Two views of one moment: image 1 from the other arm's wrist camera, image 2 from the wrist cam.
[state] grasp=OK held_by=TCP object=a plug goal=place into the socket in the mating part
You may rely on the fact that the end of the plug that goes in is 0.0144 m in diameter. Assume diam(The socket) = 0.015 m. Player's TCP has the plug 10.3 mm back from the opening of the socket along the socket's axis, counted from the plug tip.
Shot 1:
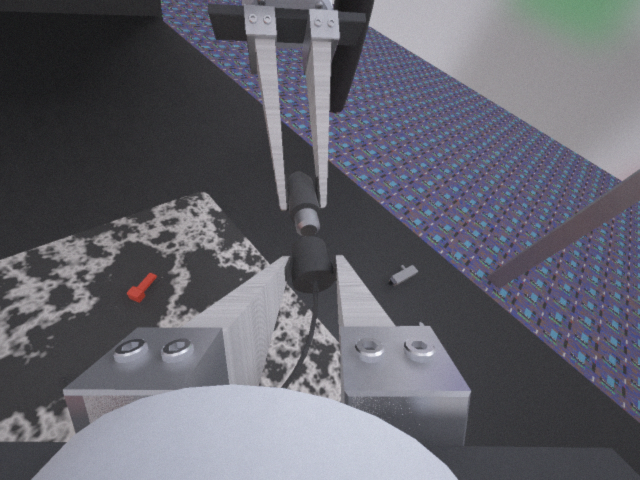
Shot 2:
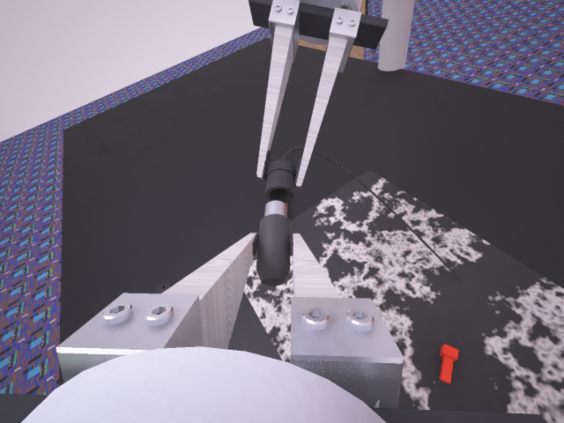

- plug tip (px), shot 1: [308, 230]
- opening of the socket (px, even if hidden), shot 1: [308, 247]
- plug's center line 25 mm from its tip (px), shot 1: [303, 203]
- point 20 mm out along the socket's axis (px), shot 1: [304, 222]
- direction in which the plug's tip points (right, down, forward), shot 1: [0.17, 0.73, -0.66]
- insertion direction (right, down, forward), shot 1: [0.16, 0.75, -0.64]
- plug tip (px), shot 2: [276, 204]
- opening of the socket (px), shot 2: [279, 195]
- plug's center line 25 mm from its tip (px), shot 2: [274, 238]
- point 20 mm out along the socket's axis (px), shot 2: [278, 219]
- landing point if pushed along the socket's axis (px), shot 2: [277, 192]
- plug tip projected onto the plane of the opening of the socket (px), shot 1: [311, 243]
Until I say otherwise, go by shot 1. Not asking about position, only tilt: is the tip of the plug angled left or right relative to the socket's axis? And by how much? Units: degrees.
1° right
